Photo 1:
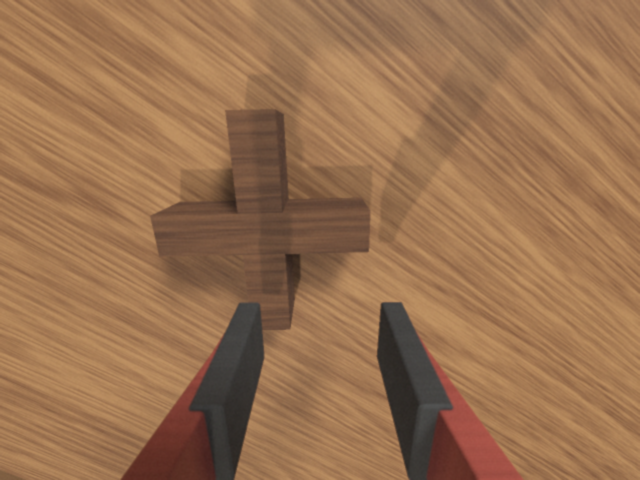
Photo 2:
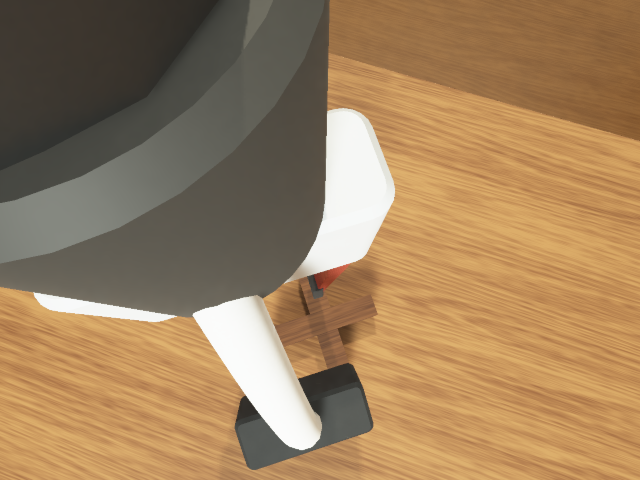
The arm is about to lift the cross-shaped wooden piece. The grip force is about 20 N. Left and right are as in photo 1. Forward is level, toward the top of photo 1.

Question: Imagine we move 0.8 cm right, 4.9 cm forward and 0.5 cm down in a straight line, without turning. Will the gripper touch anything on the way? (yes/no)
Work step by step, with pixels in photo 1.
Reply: Path of the gripper's tip: [320, 330] to [347, 183]
Height above the table: 4.7 cm to 4.2 cm
Nothing is in the way.
Answer: no
